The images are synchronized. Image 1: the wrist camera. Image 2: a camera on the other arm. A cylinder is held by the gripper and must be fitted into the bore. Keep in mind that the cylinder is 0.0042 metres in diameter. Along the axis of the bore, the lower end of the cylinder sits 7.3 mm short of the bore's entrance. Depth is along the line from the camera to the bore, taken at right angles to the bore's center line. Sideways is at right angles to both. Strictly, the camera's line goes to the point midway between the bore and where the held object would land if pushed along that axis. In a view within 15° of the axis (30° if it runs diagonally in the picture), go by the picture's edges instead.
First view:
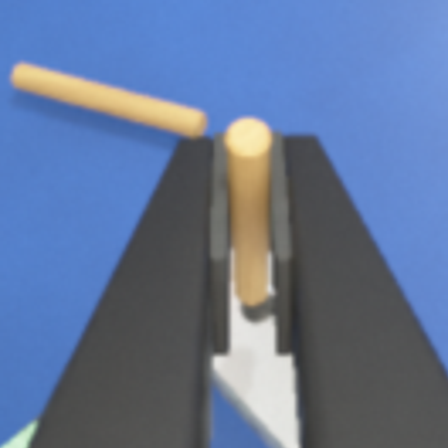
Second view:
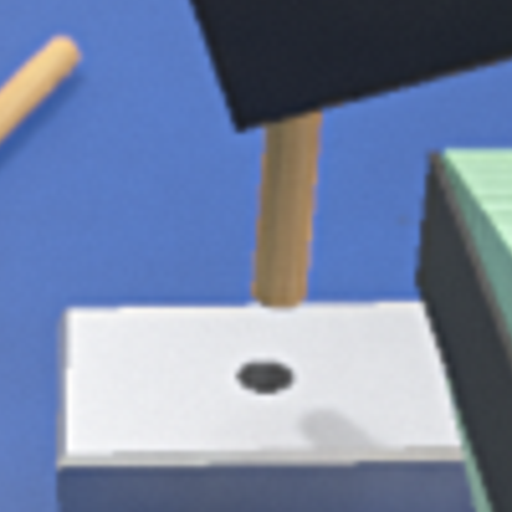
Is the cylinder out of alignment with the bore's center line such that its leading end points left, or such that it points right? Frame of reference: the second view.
Left
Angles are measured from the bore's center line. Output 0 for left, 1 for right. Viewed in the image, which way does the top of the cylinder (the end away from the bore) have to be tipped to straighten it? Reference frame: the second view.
0
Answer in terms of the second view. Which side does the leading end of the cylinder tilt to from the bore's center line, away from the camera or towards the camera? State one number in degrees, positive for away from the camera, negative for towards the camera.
-10
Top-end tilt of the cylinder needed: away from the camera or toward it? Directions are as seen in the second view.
The top end needs tilting 10° toward the camera.
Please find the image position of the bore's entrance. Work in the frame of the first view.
(257, 306)
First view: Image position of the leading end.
(251, 290)
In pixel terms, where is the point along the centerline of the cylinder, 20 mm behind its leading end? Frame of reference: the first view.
(249, 209)
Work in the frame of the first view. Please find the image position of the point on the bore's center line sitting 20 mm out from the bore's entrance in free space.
(226, 243)
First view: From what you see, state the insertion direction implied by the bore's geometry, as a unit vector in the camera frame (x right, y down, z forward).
[0.19, 0.45, 0.87]
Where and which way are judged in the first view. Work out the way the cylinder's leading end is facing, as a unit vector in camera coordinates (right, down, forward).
[0.02, 0.50, 0.86]
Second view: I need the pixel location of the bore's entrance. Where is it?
(265, 376)
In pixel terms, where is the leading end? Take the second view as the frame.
(278, 301)
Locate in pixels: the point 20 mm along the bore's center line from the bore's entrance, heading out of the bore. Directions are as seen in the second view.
(270, 159)
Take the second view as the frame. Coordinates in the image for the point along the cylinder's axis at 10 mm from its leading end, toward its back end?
(288, 181)
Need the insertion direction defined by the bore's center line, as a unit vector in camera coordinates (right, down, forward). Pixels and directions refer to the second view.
[0.04, 0.85, 0.52]
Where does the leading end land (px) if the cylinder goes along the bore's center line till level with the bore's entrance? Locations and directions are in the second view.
(276, 376)
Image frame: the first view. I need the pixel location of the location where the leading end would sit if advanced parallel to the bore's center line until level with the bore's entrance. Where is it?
(261, 311)
